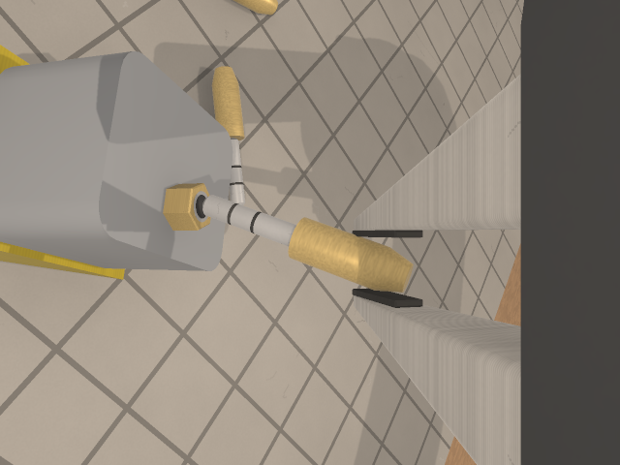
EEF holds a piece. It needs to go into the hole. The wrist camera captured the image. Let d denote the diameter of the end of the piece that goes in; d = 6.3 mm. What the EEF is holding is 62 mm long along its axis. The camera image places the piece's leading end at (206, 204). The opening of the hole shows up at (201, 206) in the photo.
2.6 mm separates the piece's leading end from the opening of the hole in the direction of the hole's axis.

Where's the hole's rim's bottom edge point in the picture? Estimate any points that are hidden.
(202, 218)
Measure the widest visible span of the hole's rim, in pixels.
24
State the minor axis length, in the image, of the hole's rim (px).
12
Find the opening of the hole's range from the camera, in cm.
16.0 cm
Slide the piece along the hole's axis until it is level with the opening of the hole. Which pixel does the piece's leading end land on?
(198, 204)
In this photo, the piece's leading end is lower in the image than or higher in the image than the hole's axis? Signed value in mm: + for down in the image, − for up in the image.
-0.7
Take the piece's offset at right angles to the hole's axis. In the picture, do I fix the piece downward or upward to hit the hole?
Fix it downward in the picture.
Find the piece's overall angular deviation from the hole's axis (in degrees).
19
